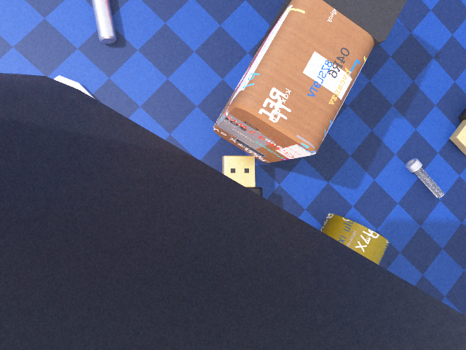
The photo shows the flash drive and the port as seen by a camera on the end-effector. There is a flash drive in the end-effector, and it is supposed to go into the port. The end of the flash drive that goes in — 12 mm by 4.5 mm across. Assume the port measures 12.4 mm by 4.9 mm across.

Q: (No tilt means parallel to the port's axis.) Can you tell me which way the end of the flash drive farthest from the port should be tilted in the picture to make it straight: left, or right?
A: Left
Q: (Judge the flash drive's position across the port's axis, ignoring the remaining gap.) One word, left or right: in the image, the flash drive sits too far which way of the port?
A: left
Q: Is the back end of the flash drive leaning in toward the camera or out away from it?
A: away
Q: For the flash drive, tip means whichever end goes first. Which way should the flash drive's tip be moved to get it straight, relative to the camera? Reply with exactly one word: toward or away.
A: away
